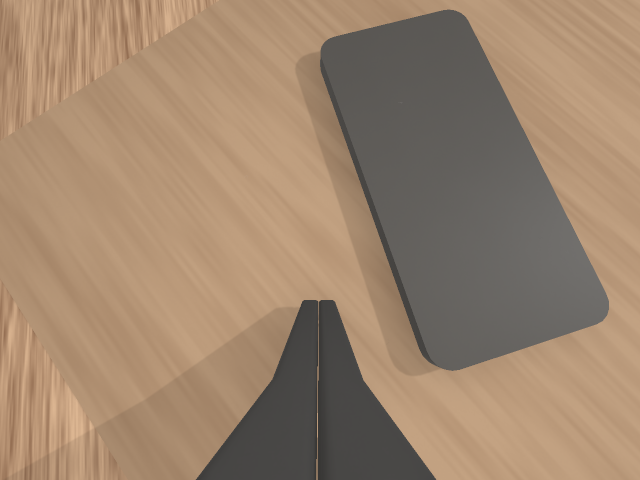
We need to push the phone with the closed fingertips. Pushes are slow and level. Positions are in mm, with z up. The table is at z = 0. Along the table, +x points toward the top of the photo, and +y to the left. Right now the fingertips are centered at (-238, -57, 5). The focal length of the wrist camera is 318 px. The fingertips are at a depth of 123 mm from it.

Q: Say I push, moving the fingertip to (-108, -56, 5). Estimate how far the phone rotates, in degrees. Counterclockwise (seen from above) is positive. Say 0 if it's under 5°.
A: 0
